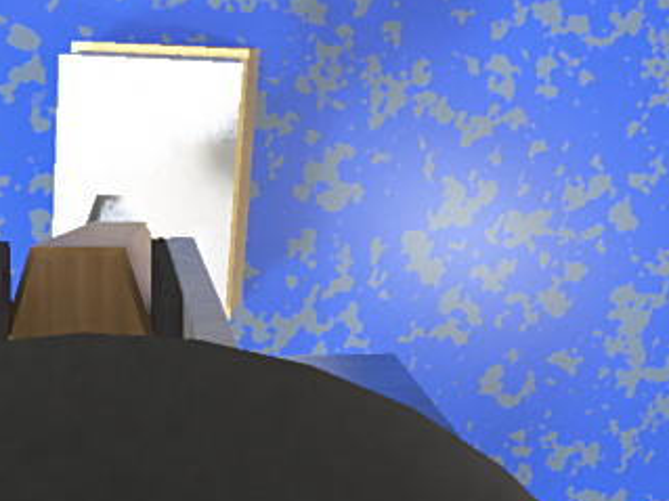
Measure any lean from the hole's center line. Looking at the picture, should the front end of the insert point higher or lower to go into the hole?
higher

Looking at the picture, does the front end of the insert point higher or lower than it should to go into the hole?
lower

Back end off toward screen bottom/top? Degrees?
Toward screen top, 9.8°

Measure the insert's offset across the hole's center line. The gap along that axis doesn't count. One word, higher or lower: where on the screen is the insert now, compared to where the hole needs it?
higher

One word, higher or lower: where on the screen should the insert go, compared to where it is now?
lower

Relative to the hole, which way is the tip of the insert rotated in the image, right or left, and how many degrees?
Left, 2.5 degrees

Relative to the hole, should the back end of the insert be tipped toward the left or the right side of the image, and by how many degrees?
Toward the left side, 2.5 degrees

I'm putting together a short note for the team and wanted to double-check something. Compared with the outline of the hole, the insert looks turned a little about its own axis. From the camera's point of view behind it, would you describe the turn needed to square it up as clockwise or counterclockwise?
Clockwise

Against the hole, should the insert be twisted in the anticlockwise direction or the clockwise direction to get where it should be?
clockwise

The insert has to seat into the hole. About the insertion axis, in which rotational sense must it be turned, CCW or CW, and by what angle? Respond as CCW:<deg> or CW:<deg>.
CW:4.1

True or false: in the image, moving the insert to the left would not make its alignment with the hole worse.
True
